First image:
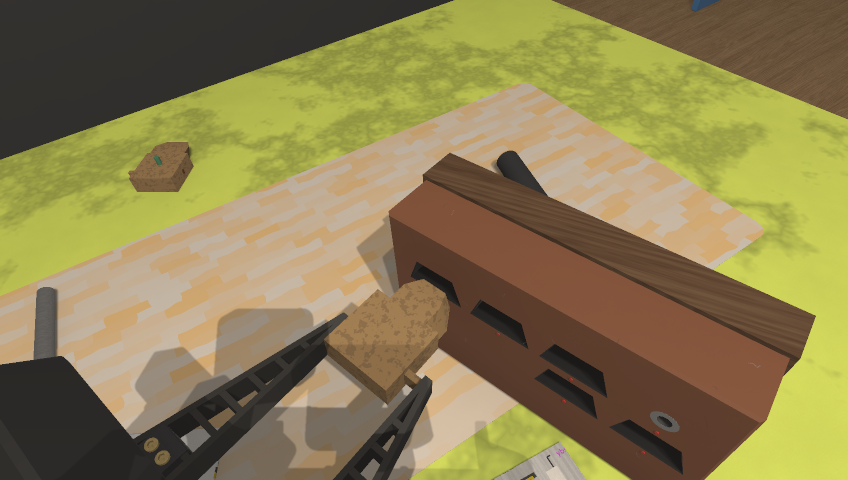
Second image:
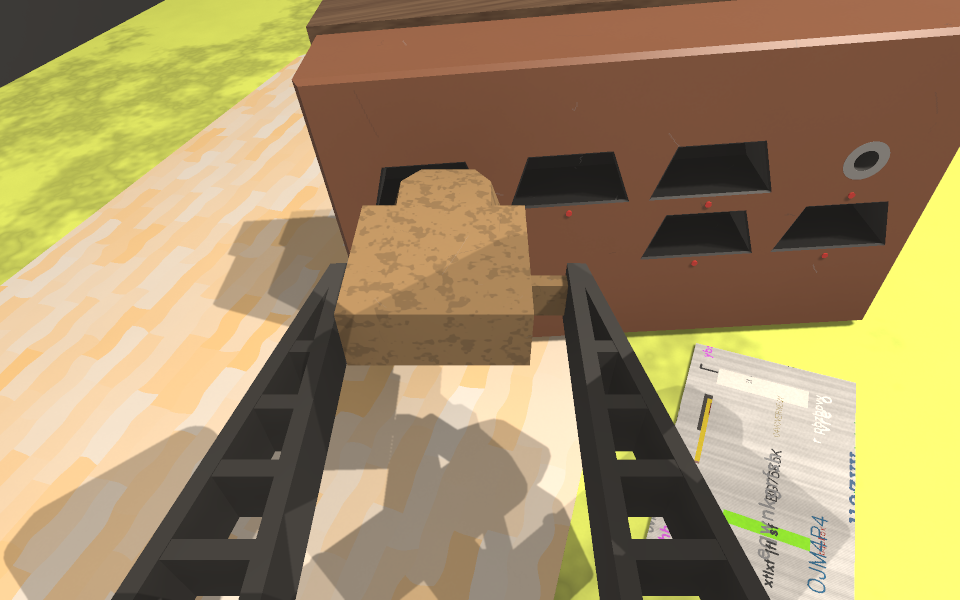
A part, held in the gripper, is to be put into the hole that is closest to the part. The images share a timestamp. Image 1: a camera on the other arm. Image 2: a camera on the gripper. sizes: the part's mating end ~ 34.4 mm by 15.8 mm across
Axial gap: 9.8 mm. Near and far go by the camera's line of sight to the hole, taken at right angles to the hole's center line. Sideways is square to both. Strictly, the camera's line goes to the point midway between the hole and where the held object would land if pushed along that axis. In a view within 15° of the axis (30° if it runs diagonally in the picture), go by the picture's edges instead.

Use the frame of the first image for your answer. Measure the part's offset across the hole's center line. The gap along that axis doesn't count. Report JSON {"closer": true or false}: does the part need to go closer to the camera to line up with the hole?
{"closer": false}
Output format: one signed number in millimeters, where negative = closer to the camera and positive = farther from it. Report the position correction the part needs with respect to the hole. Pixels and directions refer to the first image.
10.5
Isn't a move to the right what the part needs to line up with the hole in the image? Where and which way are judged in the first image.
No
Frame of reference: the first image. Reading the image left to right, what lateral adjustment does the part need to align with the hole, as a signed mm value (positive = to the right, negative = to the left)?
-3.5 mm
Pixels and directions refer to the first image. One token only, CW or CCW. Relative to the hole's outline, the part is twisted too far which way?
CW
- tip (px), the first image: [434, 291]
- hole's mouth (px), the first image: [434, 282]
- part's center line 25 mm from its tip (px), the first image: [403, 322]
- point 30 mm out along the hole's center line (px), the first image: [399, 317]
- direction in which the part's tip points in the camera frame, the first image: [0.63, -0.58, 0.51]
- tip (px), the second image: [449, 184]
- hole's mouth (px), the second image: [427, 190]
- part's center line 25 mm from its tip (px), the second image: [444, 239]
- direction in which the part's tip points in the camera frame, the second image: [0.00, -0.71, 0.70]
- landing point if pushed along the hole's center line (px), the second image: [450, 166]
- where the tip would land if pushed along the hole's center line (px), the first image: [445, 280]
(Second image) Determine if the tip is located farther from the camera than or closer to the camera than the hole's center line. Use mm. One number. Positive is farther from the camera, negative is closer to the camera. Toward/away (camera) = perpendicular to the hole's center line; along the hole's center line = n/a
-9.3
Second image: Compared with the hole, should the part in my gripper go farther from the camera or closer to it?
It should go farther from the camera.
